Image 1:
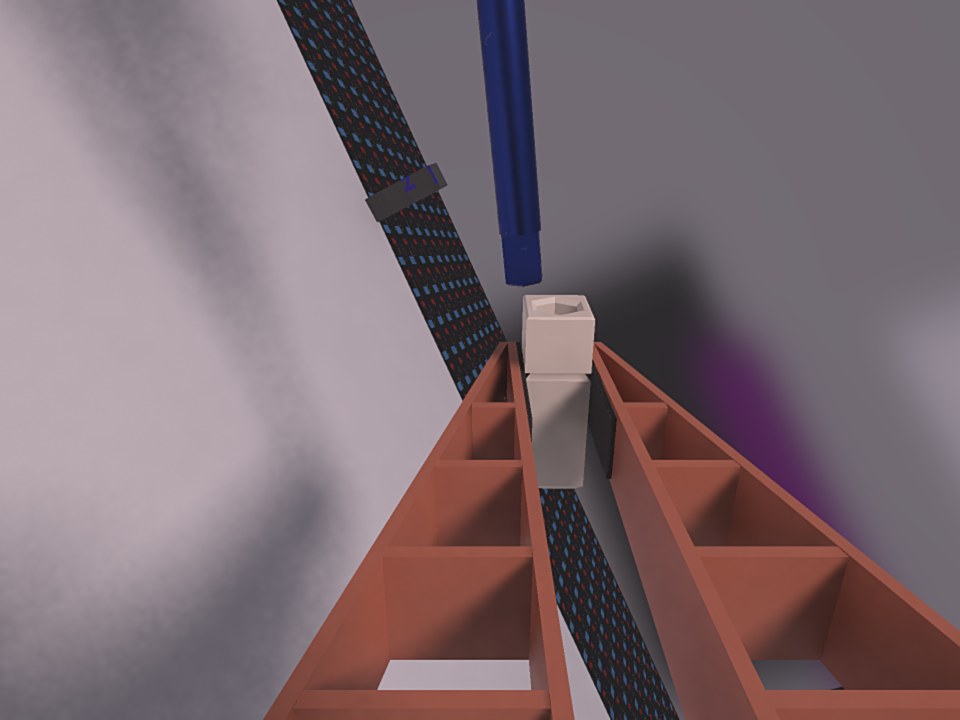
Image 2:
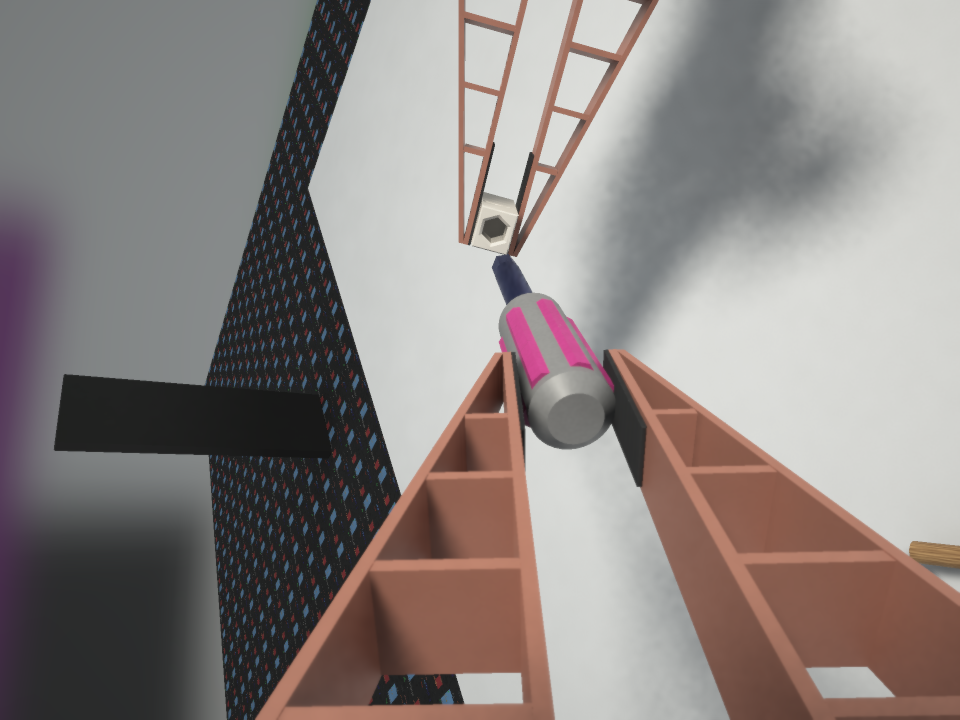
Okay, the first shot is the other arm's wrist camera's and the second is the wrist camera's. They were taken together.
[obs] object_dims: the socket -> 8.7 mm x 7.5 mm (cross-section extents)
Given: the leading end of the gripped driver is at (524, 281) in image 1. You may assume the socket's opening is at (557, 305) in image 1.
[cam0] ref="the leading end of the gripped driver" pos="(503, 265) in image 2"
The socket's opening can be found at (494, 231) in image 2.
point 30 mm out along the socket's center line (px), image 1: (565, 133)
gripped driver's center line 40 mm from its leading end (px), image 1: (505, 59)
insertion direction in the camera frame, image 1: [0.00, 0.92, 0.40]
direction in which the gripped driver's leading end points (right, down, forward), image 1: [0.11, 0.92, 0.38]
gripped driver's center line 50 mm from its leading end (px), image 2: (529, 319)
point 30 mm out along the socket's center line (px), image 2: (496, 250)
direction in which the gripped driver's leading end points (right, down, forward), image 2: [-0.10, -0.41, 0.91]
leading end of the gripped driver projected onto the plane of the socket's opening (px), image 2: (503, 263)
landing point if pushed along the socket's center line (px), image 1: (524, 290)

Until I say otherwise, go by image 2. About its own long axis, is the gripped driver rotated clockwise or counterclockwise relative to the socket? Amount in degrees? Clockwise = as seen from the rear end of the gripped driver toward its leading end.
clockwise, 6°

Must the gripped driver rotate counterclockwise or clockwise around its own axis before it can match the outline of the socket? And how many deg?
counterclockwise, 6°

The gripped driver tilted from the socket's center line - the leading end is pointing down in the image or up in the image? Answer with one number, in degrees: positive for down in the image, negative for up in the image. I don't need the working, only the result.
-3

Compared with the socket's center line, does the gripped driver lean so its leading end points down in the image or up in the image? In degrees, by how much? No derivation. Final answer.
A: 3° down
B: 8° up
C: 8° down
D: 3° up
D

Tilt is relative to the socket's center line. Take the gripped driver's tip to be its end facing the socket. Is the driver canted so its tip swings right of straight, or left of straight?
Left

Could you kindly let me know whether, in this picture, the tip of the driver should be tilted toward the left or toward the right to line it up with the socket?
The tip should be tilted toward the right.

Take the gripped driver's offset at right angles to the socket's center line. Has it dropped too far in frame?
Yes

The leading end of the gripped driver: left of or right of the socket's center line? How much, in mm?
right, 3.0 mm

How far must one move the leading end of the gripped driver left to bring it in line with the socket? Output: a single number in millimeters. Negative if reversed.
3.0

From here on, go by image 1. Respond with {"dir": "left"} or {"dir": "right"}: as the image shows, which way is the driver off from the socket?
{"dir": "left"}

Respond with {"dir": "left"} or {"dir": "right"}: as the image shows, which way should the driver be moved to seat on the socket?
{"dir": "right"}

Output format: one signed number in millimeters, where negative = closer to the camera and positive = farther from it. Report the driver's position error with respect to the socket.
9.1

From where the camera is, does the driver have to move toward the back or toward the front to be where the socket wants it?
front
